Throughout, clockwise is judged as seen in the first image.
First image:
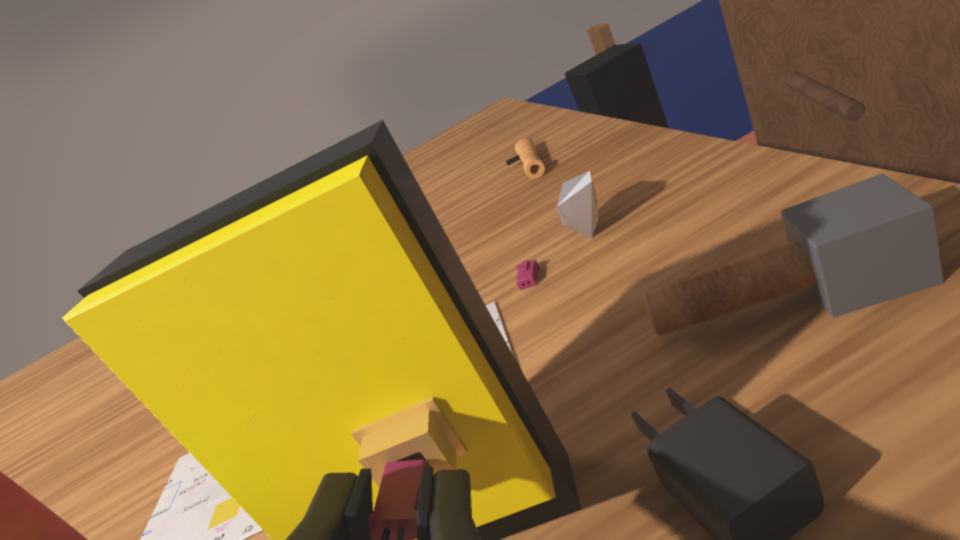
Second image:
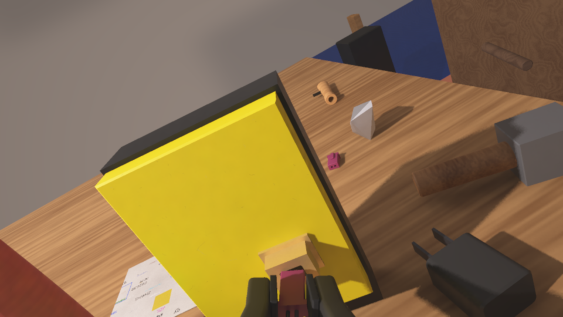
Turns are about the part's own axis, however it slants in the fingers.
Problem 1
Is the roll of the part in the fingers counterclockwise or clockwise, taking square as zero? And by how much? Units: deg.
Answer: Counterclockwise, 8 deg
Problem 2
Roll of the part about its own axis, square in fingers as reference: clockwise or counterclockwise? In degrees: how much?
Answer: Counterclockwise, 8 deg
